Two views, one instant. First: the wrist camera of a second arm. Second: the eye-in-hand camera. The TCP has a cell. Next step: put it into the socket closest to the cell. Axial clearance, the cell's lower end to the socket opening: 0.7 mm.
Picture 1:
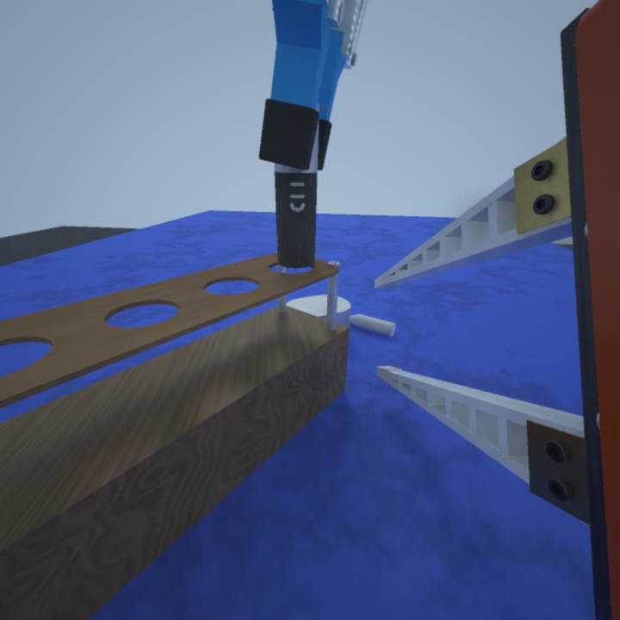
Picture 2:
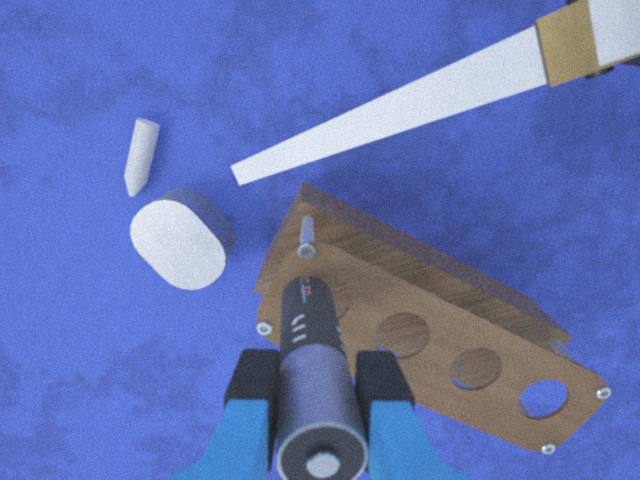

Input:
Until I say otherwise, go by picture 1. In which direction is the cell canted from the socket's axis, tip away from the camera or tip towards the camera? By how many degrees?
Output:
away, 3.9 degrees
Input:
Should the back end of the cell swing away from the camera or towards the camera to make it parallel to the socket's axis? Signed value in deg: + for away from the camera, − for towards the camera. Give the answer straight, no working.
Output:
3.9
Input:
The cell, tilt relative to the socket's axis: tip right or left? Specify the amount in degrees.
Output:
0.0 degrees
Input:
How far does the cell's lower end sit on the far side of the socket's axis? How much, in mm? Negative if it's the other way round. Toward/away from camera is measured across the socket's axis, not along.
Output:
5.0
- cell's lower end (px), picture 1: (296, 262)
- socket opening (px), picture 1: (291, 266)
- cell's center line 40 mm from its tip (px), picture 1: (295, 172)
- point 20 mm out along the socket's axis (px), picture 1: (290, 222)
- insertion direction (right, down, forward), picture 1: [-0.01, 0.92, 0.40]
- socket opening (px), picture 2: (321, 300)
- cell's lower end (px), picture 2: (306, 298)
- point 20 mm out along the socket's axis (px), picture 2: (323, 332)
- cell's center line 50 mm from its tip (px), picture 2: (317, 402)
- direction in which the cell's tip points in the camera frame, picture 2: [-0.08, -0.34, 0.94]
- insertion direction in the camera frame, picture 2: [-0.02, -0.35, 0.94]
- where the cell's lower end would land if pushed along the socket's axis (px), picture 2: (306, 297)
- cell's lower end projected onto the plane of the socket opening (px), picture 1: (296, 263)
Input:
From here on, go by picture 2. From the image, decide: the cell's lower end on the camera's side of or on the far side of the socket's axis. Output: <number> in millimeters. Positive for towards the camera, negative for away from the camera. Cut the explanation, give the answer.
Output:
1.2
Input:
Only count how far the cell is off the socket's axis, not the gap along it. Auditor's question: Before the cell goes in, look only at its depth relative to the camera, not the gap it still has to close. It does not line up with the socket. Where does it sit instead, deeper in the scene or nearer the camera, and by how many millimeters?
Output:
Nearer the camera, 1.2 mm
